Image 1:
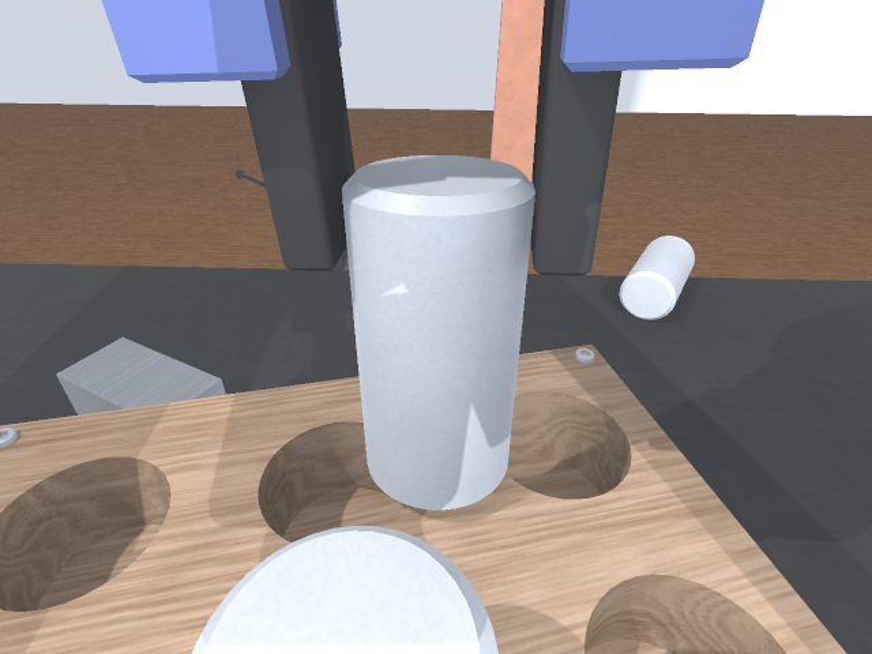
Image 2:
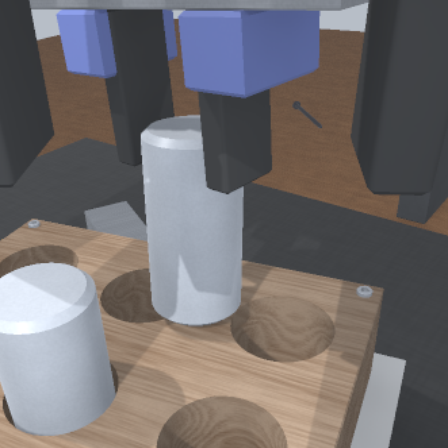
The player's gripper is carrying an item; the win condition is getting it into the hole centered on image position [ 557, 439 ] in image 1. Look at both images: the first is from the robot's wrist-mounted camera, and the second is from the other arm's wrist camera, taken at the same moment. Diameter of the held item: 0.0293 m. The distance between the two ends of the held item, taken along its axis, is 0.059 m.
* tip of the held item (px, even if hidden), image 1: [437, 459]
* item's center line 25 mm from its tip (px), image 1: [438, 361]
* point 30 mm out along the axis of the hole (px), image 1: [580, 331]
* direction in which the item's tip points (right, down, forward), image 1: [0.00, 0.86, 0.51]
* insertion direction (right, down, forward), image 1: [-0.01, 0.82, 0.57]
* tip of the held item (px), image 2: [196, 303]
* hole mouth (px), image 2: [281, 326]
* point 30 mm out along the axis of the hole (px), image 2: [284, 245]
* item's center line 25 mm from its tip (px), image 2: [194, 236]
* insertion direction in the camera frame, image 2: [0.06, 0.85, 0.52]
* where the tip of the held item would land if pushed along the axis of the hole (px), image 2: [196, 310]
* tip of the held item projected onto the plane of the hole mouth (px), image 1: [437, 468]
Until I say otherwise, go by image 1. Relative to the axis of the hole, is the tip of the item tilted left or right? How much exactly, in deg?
1.5° right
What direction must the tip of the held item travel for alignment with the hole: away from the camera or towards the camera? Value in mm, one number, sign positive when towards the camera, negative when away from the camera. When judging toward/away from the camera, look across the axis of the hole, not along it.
-14
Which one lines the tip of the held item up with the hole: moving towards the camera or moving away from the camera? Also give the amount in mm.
14 mm away
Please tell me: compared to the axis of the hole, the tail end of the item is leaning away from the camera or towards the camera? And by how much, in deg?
3.9° away
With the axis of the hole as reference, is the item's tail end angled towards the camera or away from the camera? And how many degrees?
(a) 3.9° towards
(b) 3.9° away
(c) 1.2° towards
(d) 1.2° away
b
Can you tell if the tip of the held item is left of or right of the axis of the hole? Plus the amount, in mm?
25 mm left
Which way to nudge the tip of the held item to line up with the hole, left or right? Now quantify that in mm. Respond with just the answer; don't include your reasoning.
25 mm right
